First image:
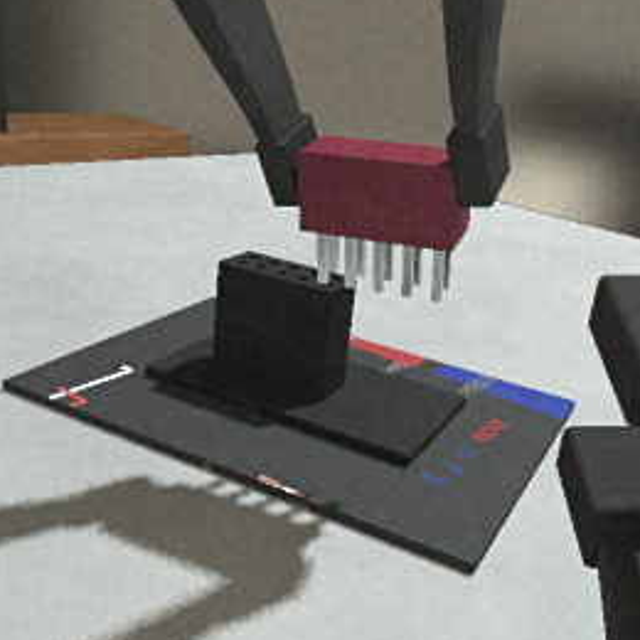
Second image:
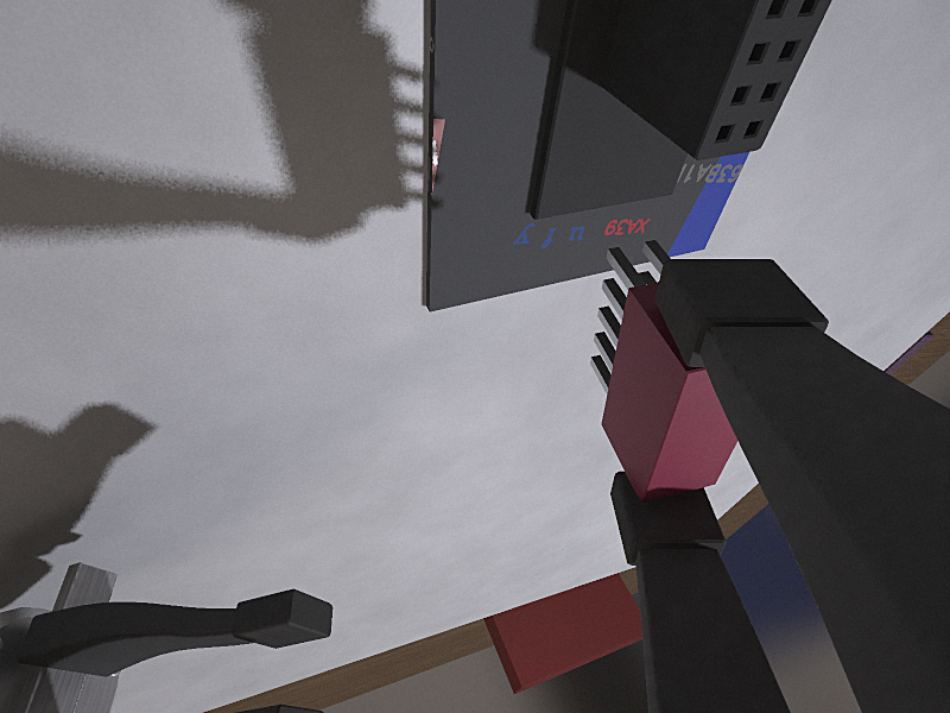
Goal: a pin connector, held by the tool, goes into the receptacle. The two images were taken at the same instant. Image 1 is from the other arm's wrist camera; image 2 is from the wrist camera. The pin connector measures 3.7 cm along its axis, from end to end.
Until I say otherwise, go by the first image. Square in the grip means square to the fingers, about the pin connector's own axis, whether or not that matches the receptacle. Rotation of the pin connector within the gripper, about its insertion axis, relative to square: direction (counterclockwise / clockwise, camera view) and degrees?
counterclockwise, 5°
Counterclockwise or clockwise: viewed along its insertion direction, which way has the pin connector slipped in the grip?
It has slipped counterclockwise in the grip.
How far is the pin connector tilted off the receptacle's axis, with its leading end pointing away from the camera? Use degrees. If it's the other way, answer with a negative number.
7
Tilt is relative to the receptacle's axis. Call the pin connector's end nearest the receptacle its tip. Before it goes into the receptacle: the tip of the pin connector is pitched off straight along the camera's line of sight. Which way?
Away from the lens
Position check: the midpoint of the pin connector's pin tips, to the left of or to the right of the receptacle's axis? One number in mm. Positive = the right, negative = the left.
29
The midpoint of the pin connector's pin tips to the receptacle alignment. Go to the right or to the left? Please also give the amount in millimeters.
29 mm left
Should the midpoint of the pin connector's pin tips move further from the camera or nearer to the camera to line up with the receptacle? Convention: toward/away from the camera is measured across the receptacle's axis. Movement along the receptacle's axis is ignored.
further
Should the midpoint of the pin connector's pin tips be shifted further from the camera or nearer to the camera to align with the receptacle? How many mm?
48 mm further
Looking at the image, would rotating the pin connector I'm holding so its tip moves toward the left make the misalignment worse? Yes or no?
No
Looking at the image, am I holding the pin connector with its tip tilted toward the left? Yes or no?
No
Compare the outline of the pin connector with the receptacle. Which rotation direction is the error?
Counterclockwise
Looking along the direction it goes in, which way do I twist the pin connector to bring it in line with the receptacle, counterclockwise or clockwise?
Twist it 7° clockwise.
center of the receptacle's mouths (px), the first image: (287,269)
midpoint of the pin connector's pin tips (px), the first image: (383,284)
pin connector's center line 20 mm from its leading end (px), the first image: (384,214)
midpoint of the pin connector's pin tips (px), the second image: (619,307)
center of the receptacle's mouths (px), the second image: (774,51)
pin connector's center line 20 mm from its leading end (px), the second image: (660,370)
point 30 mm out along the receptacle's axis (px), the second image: (905,119)
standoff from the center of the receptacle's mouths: 13 mm
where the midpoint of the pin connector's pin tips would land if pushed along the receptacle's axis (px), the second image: (589,271)
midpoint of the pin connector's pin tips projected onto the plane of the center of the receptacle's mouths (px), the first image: (377,330)
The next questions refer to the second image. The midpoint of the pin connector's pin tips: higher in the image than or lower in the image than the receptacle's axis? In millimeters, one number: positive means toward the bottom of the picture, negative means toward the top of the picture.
56
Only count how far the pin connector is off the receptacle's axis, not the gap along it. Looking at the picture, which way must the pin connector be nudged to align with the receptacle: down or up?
Up
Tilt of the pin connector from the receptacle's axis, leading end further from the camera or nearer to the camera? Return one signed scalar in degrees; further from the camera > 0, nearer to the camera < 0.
9
